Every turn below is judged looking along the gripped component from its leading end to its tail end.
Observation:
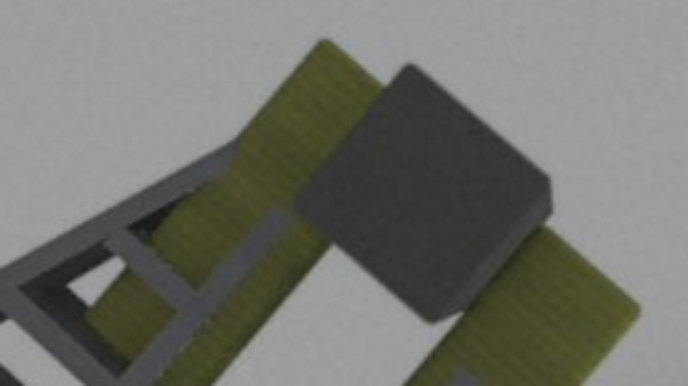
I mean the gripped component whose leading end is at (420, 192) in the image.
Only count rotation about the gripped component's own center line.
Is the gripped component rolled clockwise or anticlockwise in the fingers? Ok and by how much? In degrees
anticlockwise, 1 degree
